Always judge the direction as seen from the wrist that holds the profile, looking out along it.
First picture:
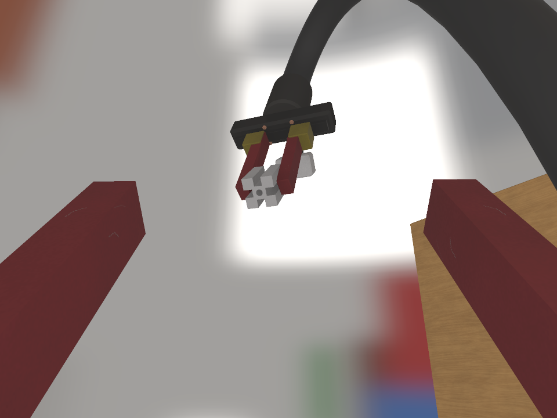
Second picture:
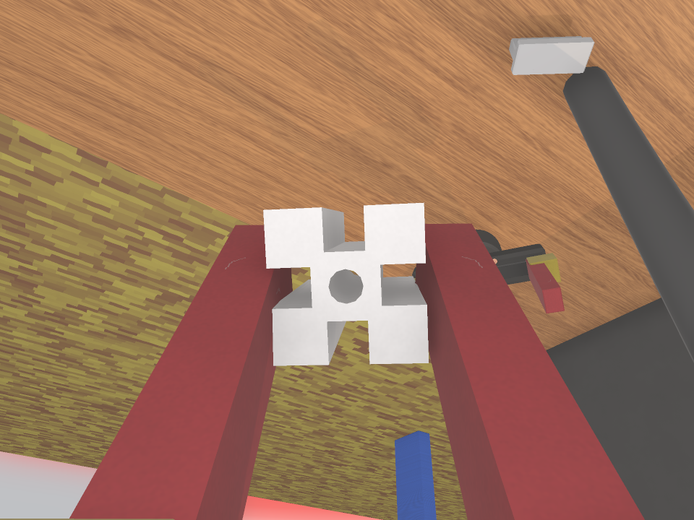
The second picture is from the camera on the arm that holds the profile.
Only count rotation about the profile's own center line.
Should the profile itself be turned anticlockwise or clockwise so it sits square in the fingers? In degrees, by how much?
2° clockwise
